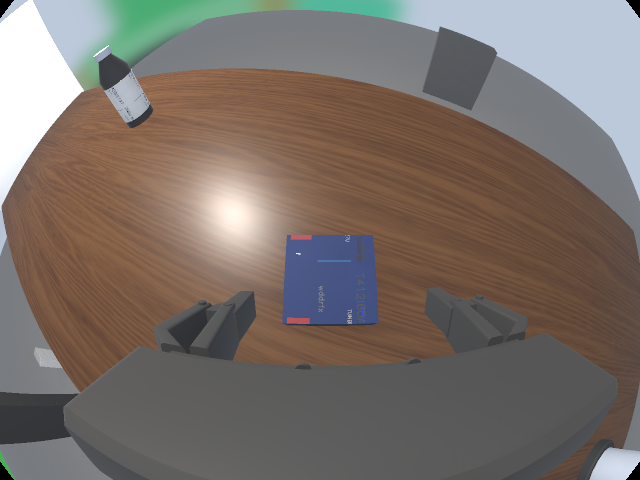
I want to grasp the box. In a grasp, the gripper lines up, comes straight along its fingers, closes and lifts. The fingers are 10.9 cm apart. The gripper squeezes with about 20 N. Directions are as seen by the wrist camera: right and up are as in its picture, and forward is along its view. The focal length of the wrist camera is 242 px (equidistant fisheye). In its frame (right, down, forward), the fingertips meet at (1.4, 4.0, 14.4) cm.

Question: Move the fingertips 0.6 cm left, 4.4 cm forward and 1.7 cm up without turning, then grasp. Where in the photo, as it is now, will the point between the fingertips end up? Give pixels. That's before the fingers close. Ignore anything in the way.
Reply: (329, 269)

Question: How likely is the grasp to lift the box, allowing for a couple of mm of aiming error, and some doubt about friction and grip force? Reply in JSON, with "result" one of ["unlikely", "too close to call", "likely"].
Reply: {"result": "likely"}
